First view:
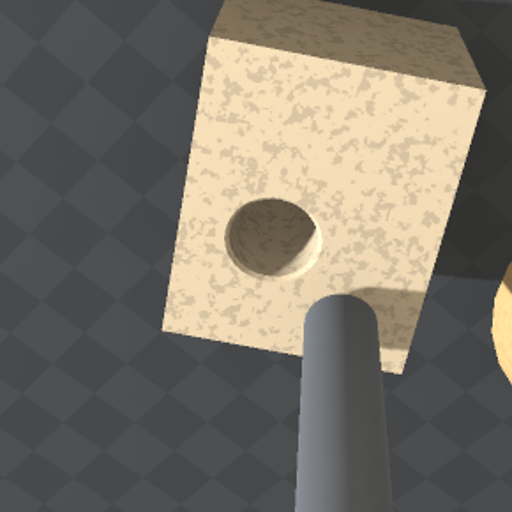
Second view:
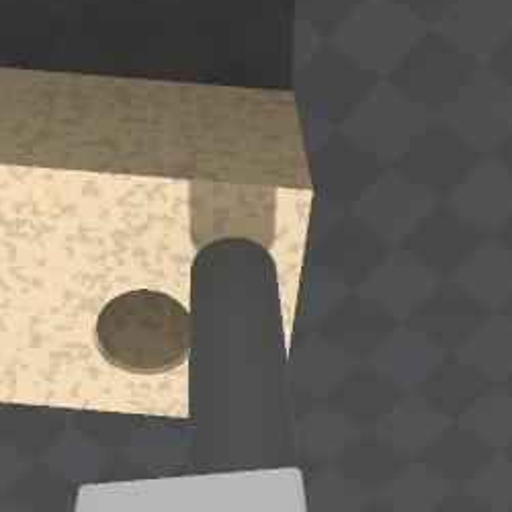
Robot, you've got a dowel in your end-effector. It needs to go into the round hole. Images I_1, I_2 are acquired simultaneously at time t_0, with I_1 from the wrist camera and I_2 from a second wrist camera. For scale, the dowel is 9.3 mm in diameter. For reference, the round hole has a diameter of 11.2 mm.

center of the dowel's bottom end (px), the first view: (340, 324)
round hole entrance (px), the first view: (273, 240)
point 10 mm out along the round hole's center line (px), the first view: (267, 287)
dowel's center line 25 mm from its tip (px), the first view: (343, 482)
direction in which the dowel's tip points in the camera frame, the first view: [0.04, -0.37, 0.93]
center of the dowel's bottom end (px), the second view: (233, 273)
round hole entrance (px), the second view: (144, 332)
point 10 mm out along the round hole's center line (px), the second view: (139, 395)
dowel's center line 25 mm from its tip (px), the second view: (242, 452)
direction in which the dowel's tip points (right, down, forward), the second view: [0.04, -0.37, 0.93]
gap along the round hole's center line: 2.1 mm
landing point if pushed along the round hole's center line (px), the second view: (232, 262)
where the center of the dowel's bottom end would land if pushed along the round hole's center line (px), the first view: (340, 314)
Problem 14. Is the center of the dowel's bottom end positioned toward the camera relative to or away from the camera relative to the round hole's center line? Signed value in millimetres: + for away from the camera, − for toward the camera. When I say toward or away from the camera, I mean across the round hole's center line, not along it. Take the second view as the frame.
-9.9
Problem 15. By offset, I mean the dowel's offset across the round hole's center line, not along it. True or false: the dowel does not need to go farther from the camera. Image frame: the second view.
False
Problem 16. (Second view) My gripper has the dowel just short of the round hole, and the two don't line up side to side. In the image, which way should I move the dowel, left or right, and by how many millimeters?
Left, 9.7 mm
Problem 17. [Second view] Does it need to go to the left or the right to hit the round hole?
left
